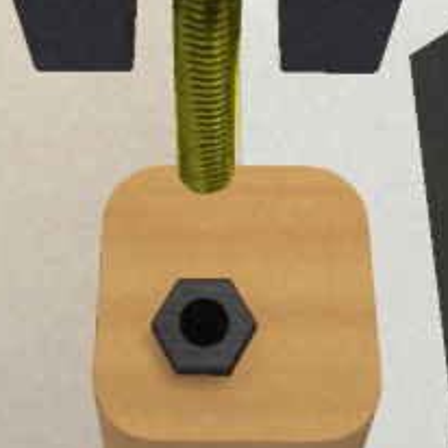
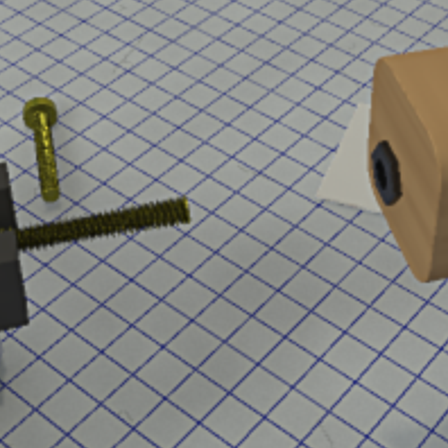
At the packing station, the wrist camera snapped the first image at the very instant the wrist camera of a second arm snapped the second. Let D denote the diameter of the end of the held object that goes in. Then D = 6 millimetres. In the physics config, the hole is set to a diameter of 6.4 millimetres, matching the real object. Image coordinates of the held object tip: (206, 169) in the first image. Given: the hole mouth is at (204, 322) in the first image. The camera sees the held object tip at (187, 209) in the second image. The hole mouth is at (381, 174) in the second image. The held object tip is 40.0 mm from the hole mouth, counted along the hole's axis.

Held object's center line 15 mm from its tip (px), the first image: (206, 92)
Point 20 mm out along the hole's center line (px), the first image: (204, 254)
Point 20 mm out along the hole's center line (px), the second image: (286, 191)
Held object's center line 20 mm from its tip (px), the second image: (85, 227)
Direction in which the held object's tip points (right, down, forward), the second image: [0.97, -0.15, 0.20]
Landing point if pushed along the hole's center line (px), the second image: (381, 174)
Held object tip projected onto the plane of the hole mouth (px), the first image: (204, 322)

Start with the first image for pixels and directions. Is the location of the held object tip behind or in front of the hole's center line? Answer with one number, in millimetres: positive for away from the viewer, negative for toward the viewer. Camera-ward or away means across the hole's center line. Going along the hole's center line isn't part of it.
0

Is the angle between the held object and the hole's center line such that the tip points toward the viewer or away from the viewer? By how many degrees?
0°

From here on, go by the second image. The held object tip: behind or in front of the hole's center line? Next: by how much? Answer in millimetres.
0 mm
